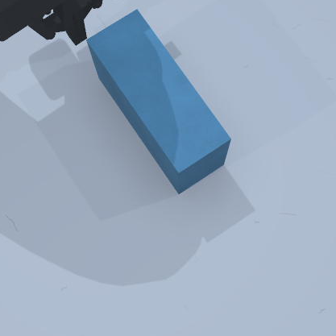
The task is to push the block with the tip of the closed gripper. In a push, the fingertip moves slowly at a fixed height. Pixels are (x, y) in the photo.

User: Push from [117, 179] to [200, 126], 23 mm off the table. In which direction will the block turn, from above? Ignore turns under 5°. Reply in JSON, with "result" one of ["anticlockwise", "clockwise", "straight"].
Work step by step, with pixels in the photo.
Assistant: In the photo, it goes mostly right.
The center of mass is at [158, 105]. Projected to the push's height, it's at [159, 110].
The push's line passes below the center of mass.
Pushing right, below the center of mass, turns it counterclockwise.
Answer: {"result": "anticlockwise"}
